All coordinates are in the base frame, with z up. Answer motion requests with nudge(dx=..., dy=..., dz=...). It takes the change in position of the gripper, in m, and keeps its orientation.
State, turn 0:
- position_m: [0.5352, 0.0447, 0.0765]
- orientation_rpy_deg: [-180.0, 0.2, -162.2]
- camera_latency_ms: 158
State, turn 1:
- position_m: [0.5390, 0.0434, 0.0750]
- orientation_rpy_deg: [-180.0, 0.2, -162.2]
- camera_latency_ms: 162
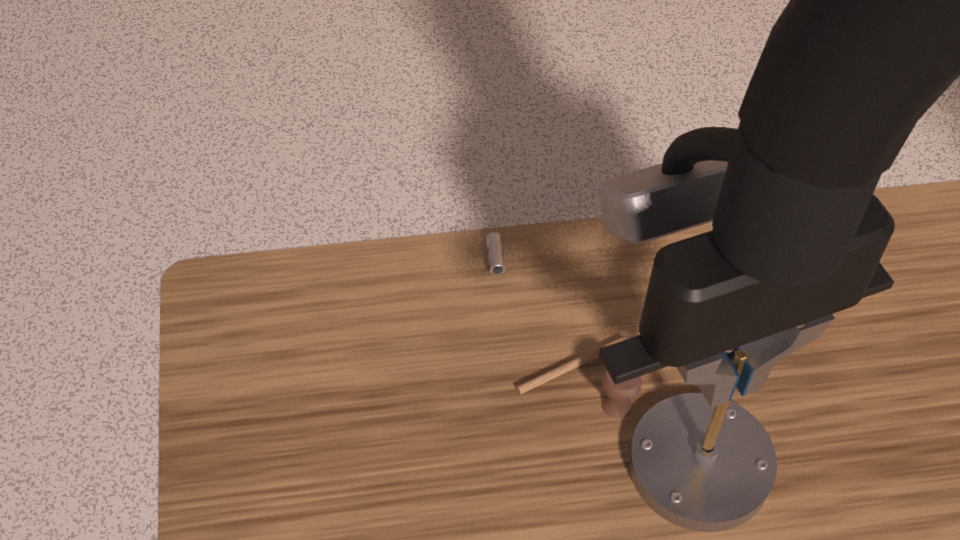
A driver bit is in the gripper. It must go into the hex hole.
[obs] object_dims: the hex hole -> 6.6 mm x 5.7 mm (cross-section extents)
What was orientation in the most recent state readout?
[-180.0, 0.2, -162.2]
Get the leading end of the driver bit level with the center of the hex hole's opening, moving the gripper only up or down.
nudge(dx=0.0000, dy=0.0000, dz=-0.0011)
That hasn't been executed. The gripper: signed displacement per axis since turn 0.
[0.0038, -0.0013, -0.0015]
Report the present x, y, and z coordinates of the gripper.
[0.5390, 0.0434, 0.0750]
